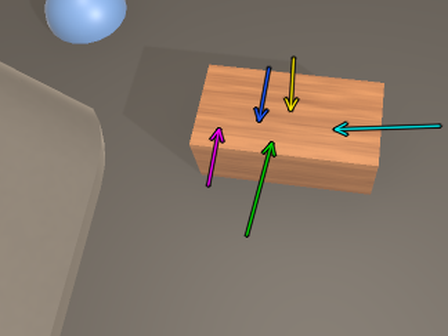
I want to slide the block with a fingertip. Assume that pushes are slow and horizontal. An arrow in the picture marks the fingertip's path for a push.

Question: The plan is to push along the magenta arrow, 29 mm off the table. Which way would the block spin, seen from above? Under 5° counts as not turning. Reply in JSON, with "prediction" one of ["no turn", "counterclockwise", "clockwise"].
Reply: {"prediction": "clockwise"}
